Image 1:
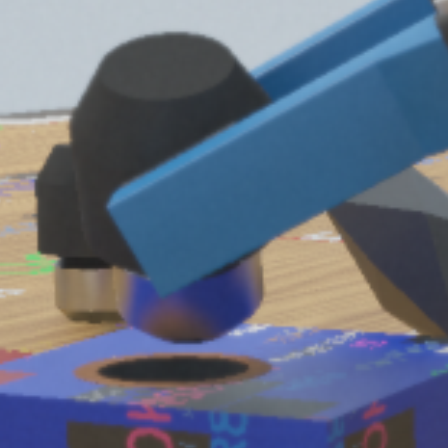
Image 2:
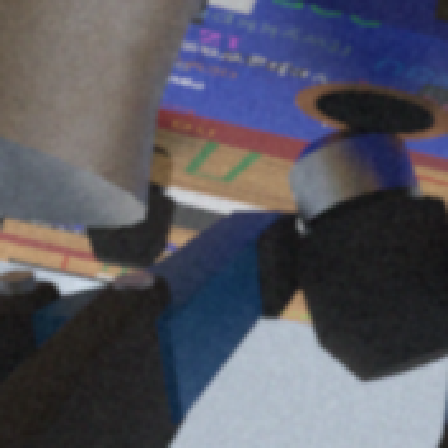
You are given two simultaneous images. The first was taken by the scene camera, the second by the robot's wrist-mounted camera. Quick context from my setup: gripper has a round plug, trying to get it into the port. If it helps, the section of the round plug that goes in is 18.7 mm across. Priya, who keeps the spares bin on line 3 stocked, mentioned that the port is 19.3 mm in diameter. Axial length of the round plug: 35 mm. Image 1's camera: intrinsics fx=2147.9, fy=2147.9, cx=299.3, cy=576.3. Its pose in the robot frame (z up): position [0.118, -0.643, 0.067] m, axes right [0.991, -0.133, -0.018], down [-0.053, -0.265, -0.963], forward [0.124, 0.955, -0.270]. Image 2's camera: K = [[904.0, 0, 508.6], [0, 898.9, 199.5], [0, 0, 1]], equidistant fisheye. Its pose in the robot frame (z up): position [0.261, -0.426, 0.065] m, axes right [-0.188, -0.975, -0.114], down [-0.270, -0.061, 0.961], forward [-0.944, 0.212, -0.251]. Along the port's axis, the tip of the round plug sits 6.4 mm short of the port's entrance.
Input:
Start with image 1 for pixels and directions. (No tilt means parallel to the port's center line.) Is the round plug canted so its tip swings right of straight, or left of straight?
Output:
Right

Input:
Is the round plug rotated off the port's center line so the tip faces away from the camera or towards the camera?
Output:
Away

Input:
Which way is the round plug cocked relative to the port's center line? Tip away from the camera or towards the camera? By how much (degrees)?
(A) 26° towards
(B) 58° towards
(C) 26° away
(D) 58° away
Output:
C

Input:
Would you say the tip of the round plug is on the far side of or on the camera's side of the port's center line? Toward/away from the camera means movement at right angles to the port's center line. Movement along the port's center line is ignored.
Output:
Far side

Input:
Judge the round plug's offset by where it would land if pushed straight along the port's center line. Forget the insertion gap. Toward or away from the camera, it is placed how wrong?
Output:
Too far away from the camera
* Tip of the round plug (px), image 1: [192, 314]
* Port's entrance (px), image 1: [173, 369]
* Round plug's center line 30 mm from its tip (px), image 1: [170, 104]
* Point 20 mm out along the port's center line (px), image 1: [167, 209]
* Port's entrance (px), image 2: [374, 113]
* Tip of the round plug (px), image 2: [341, 144]
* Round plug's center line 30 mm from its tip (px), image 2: [402, 330]
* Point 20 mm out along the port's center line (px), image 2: [354, 237]
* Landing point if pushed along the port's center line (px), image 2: [348, 105]
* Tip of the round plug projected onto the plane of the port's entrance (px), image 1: [193, 364]

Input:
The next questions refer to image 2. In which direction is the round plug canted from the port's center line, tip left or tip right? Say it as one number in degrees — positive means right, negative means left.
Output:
-26
